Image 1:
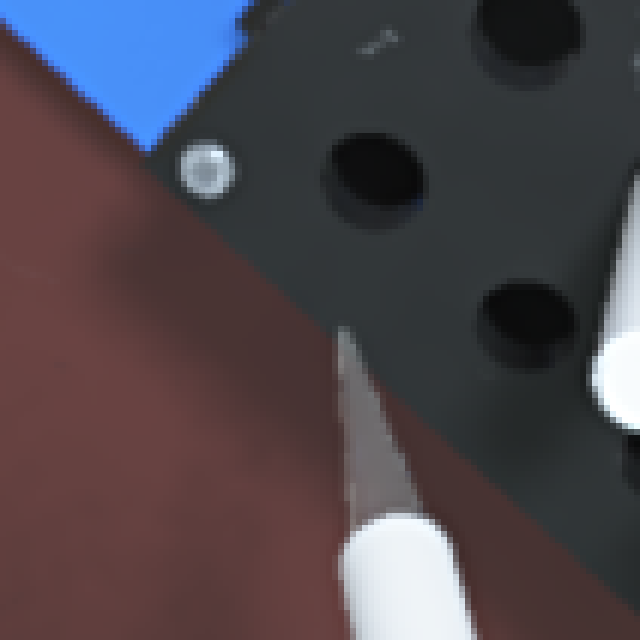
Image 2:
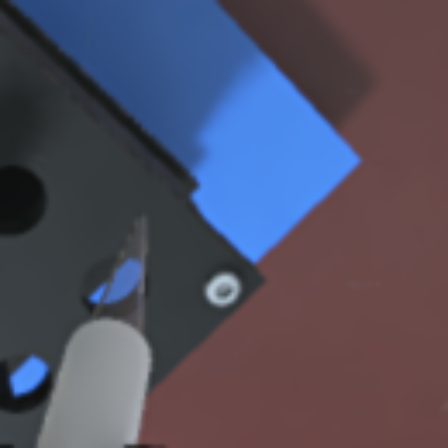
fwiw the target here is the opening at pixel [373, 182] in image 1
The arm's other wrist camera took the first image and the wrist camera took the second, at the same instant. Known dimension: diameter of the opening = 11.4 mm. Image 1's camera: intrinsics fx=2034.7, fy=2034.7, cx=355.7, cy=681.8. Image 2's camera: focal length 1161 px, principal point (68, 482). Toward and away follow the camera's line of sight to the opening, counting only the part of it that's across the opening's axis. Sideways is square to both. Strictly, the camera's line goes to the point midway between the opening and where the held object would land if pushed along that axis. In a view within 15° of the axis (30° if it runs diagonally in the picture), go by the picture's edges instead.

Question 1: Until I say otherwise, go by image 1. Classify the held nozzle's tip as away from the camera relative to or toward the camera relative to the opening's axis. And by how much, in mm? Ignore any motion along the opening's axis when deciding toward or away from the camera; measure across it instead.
14.4 mm away
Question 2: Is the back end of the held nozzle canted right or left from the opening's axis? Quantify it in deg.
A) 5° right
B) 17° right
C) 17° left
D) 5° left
B
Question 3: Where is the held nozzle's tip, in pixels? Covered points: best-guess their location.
(343, 334)
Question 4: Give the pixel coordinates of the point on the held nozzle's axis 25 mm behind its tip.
(372, 458)
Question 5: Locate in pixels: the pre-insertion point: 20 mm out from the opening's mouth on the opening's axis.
(334, 268)
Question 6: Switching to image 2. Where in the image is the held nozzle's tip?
(141, 219)
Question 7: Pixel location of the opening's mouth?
(114, 288)
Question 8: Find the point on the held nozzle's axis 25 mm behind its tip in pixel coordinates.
(124, 292)
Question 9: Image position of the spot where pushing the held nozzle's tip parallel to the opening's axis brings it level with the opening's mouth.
(132, 202)
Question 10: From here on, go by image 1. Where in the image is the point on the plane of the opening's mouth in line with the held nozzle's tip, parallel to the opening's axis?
(355, 305)
